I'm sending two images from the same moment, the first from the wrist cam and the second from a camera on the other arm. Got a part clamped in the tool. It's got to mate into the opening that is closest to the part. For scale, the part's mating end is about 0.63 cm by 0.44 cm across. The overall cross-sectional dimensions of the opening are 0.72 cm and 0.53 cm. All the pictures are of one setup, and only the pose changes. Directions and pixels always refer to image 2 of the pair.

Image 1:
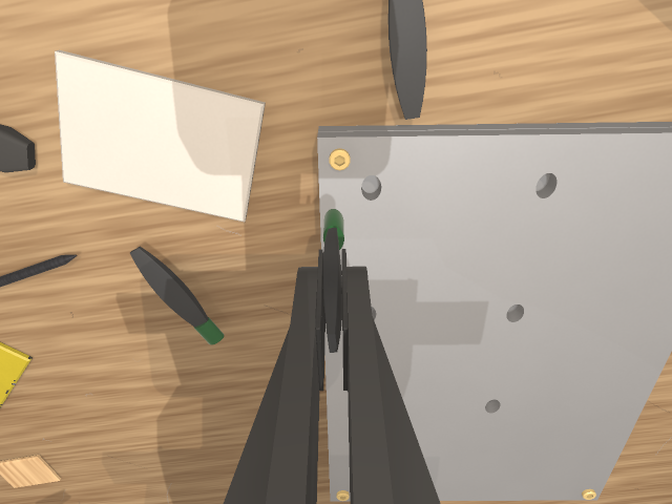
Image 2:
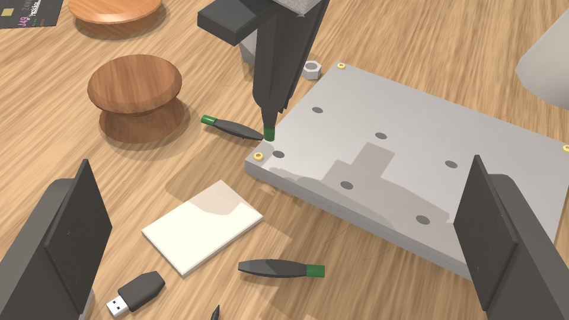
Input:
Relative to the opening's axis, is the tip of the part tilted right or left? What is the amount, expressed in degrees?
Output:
0°
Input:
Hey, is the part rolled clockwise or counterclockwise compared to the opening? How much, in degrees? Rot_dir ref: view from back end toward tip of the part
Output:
Counterclockwise, 5°
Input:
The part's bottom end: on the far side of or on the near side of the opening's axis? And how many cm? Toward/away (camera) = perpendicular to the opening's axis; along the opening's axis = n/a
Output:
Near side, 0.81 cm
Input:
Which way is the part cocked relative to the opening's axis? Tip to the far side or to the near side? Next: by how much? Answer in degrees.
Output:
0°
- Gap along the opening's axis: 1.96 cm

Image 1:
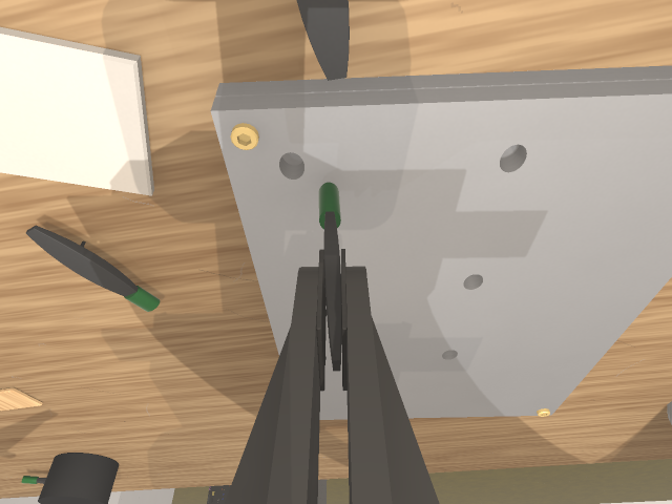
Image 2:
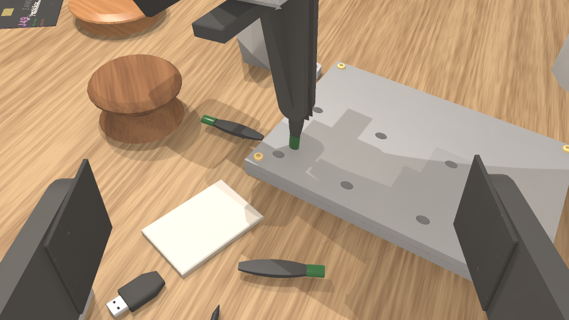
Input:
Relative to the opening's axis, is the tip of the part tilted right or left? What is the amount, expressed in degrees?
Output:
Left, 1°
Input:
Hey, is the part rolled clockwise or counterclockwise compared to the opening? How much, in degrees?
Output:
Clockwise, 1°
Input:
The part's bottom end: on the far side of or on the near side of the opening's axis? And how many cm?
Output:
Far side, 0.39 cm
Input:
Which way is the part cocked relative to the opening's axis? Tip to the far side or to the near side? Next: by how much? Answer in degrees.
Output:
Near side, 2°
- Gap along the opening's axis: 0.25 cm

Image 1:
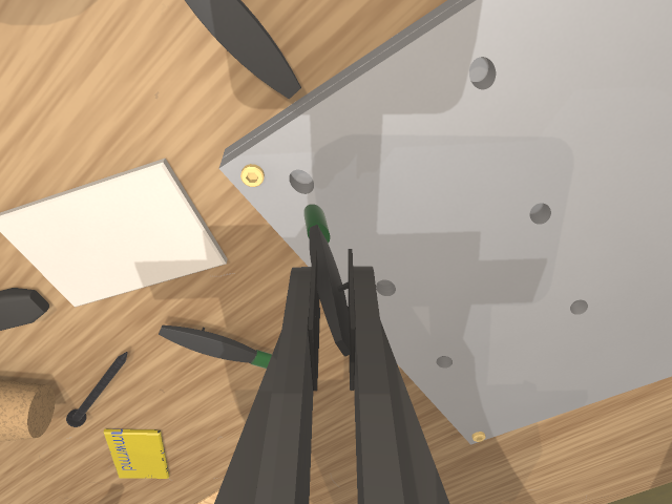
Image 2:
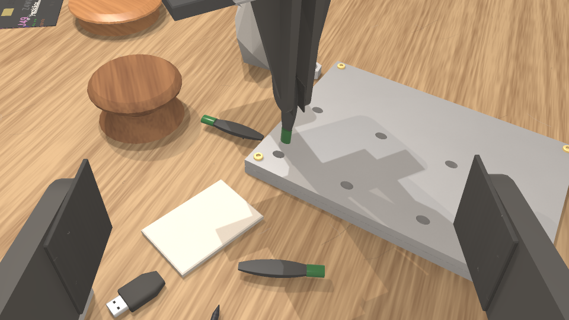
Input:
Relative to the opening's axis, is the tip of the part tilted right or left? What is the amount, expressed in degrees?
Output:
Left, 3°
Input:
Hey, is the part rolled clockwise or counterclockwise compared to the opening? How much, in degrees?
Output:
Clockwise, 8°
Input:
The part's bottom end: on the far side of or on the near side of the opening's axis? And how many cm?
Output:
Near side, 0.06 cm
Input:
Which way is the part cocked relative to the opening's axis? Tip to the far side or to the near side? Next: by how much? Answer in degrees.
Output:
Near side, 6°
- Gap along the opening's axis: 1.10 cm
